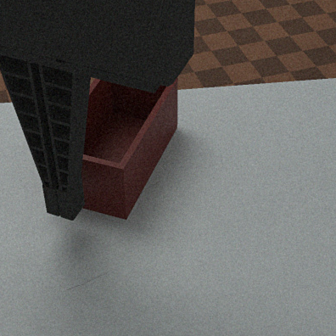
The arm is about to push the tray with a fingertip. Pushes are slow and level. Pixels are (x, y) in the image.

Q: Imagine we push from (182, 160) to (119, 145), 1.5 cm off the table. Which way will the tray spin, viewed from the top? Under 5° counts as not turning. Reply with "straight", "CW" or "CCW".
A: straight
